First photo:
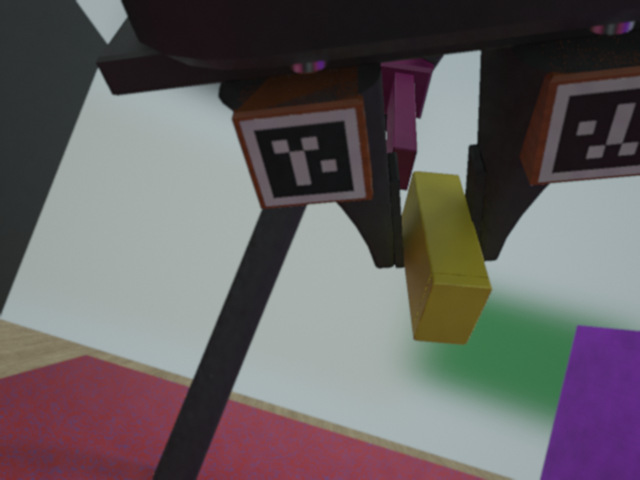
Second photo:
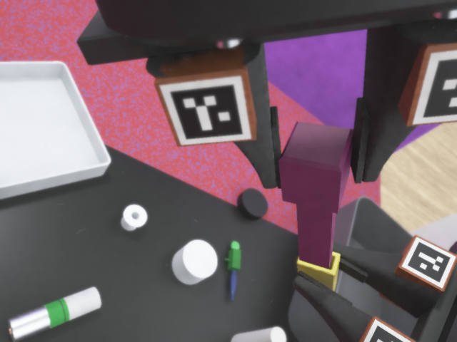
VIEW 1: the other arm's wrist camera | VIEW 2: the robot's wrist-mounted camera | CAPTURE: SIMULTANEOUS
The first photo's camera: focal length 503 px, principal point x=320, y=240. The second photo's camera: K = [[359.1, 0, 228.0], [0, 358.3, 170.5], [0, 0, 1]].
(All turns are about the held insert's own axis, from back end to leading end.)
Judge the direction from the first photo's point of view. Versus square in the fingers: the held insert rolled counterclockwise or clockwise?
Counterclockwise
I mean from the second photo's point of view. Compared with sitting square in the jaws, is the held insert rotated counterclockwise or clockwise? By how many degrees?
Clockwise, 20.8°
